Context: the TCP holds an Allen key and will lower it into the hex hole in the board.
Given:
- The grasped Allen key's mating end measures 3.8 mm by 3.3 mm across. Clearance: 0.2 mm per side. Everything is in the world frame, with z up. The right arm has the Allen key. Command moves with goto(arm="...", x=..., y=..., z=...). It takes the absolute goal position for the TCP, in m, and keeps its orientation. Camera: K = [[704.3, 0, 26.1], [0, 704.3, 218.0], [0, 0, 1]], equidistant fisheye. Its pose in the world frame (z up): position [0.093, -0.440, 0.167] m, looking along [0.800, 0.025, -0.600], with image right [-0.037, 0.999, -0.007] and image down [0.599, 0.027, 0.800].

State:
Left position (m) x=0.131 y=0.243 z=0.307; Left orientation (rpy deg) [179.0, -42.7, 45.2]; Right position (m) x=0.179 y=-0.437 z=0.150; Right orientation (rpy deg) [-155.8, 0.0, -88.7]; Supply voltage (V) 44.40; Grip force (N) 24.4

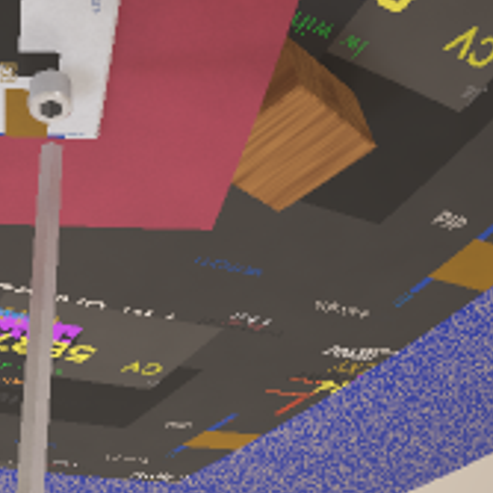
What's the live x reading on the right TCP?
0.179

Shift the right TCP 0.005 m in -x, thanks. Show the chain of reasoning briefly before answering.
Now at x=0.179 y=-0.437 z=0.150
Move by x=-0.005 y=0.000 z=0.000
x: 0.179 - 0.005 = 0.174
y: -0.437 + 0.000 = -0.437
z: 0.150 + 0.000 = 0.150
=> goto(arm="right", x=0.174, y=-0.437, z=0.150)

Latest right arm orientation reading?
[-155.8, 0.0, -88.7]

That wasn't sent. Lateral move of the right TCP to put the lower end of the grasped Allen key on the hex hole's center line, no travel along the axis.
goto(arm="right", x=0.179, y=-0.437, z=0.150)
